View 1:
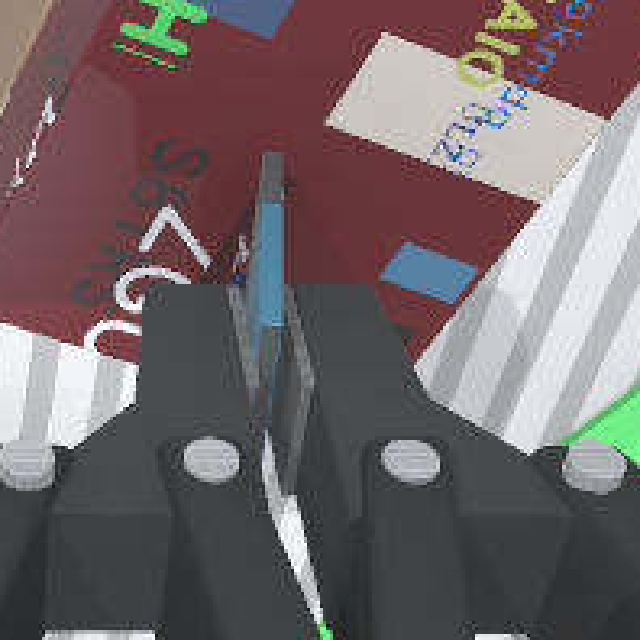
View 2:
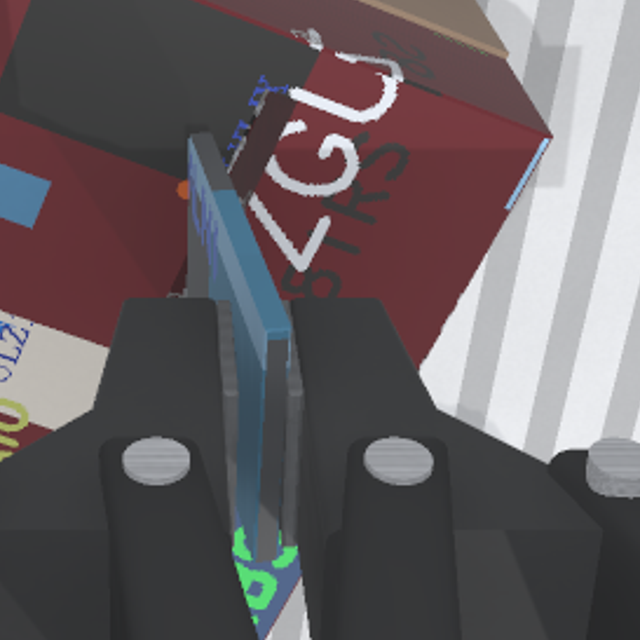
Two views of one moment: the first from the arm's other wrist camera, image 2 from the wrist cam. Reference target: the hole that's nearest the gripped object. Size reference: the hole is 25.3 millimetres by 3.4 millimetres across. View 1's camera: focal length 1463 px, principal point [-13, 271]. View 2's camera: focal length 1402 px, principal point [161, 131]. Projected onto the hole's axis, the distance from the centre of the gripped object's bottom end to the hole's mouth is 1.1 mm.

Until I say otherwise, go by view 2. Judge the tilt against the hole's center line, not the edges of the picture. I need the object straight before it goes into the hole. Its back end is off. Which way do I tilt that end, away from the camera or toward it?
Toward the camera.
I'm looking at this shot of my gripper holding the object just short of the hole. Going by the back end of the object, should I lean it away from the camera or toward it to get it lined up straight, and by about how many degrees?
Toward the camera, 5°
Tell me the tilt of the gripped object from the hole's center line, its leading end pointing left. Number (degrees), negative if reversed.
9
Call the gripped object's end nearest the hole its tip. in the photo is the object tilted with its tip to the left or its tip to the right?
left
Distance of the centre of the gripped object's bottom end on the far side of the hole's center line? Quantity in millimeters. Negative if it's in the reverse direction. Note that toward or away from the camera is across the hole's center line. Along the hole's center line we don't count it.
3.0
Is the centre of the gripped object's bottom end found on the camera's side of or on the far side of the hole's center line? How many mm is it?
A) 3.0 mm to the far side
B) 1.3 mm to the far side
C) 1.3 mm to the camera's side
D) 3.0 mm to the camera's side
A
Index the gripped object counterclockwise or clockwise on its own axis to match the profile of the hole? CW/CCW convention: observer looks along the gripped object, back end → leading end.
clockwise
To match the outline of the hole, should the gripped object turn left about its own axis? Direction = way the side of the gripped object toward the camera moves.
no
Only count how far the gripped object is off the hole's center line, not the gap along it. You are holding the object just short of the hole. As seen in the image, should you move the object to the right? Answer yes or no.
Yes
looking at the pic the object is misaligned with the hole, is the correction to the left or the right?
to the right
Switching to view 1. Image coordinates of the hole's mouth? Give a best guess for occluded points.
[227, 260]
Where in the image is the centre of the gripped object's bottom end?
[260, 244]
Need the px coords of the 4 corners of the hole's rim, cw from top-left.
[269, 170], [297, 180], [189, 343], [163, 334]
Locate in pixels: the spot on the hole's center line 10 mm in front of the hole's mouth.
[239, 317]
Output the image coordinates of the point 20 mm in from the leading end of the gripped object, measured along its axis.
[258, 351]
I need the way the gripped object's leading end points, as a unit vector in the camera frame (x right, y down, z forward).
[0.16, -0.55, 0.82]
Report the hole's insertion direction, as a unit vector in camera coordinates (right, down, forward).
[0.00, -0.62, 0.79]
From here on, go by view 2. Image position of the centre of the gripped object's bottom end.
[197, 238]
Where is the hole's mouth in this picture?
[229, 204]
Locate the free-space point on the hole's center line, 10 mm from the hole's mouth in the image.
[234, 253]
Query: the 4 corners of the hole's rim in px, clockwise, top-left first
[265, 88], [298, 101], [196, 311], [165, 300]
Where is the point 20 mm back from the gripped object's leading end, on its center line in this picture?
[240, 360]
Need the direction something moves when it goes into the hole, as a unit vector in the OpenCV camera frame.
[0.00, -0.41, 0.91]
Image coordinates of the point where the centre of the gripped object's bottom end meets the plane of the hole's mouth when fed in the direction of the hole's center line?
[197, 232]
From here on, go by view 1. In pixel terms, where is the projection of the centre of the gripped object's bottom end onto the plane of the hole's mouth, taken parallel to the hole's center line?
[258, 238]
